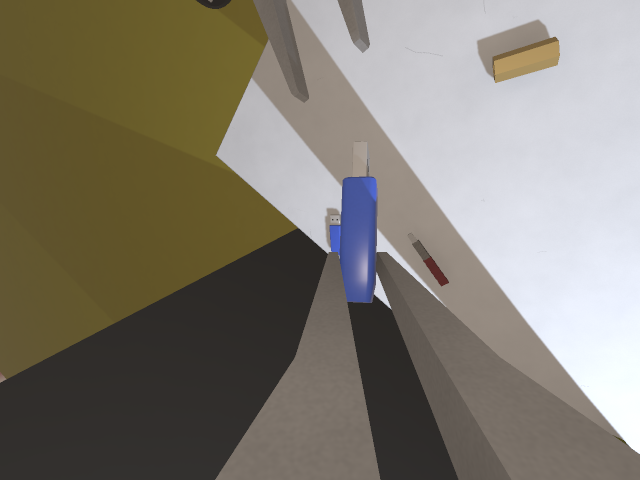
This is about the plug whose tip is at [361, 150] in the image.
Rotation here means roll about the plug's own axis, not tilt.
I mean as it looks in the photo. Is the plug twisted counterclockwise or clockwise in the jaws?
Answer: Counterclockwise
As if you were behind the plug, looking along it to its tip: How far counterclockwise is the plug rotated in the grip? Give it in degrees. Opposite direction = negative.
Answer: 12
